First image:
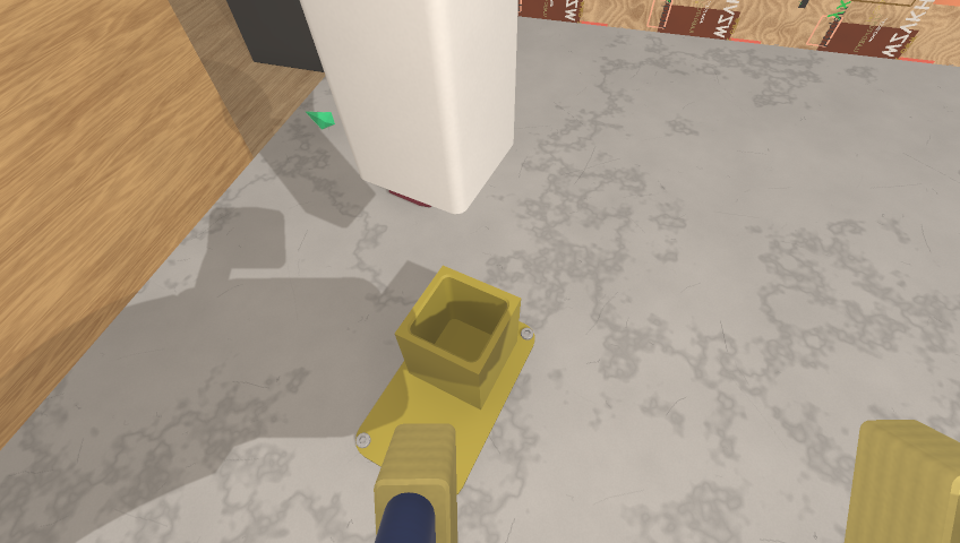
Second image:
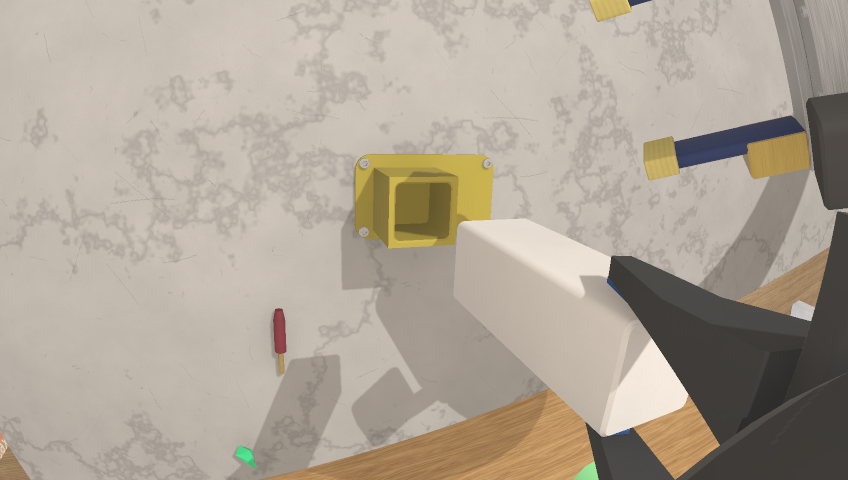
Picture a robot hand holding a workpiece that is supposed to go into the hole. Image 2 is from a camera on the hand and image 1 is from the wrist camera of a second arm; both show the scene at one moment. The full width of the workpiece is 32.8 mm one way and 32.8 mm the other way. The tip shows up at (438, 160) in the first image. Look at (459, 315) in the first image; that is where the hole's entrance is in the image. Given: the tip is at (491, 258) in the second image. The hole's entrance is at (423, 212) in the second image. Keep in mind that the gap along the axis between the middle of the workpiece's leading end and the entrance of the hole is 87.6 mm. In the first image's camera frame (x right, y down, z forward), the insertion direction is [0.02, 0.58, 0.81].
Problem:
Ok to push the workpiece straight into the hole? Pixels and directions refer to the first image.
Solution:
Not yet. Shift the workpiece 0.6 mm right and 0.9 mm away from the camera. Then push it straight in.
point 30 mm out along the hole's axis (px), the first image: (454, 276)
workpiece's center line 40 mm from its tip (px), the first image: (417, 12)
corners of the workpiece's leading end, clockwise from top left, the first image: (421, 114), (511, 143), (460, 215), (362, 178)
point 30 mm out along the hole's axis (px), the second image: (441, 224)
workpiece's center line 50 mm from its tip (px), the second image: (560, 304)
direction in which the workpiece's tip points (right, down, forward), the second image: [-0.33, -0.27, 0.91]
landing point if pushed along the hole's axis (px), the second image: (425, 212)
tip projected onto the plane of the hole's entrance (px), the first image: (458, 317)
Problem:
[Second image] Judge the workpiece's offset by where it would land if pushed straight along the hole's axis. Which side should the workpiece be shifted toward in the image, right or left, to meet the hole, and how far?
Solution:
Left, 1.0 mm
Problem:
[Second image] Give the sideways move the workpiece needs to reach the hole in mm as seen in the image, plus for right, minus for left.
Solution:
-1.0 mm
